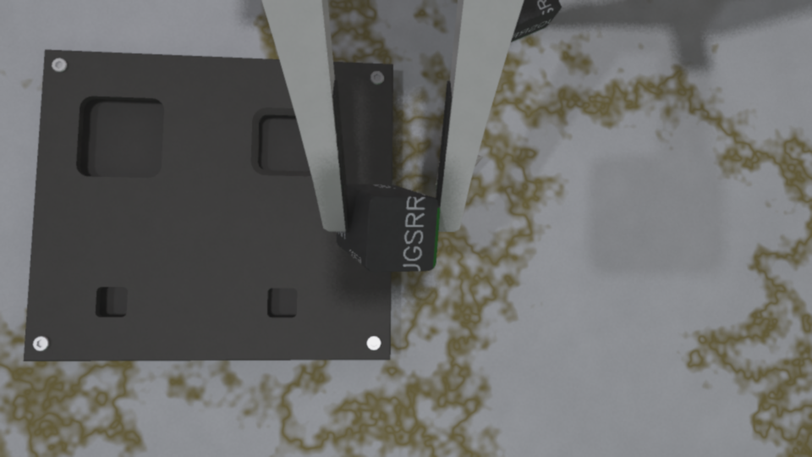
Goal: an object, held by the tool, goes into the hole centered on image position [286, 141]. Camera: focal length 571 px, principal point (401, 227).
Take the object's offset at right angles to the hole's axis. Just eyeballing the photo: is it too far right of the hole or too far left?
It's too far right.
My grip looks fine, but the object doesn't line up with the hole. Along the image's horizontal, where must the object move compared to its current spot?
To the left of it.
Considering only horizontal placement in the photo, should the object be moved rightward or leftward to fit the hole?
It should be moved leftward.
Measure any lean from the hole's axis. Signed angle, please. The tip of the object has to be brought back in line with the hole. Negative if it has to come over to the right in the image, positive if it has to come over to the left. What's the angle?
-15.1°
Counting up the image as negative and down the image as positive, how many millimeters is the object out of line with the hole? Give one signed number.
+28 mm
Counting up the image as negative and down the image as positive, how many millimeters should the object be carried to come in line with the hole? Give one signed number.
-28 mm
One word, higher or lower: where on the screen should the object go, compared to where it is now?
higher
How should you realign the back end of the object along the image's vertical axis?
Tilt it up
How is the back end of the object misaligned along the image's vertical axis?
Tilted down
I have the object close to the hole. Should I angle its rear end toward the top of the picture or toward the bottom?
Top
